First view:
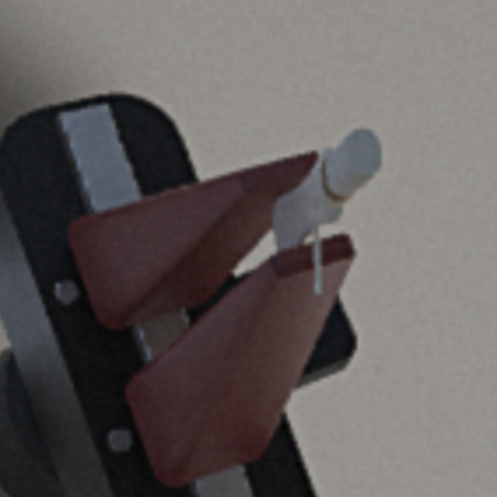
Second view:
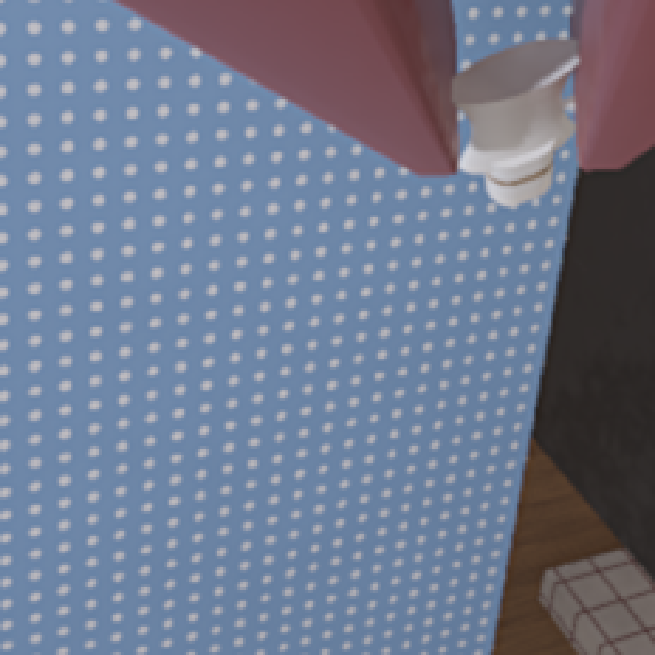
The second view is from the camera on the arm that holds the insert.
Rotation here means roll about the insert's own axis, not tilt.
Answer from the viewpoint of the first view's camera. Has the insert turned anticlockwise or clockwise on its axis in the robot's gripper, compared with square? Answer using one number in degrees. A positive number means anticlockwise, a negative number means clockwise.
-18
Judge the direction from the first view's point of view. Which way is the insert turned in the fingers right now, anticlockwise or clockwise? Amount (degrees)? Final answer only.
clockwise, 18°
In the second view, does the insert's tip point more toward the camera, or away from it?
away
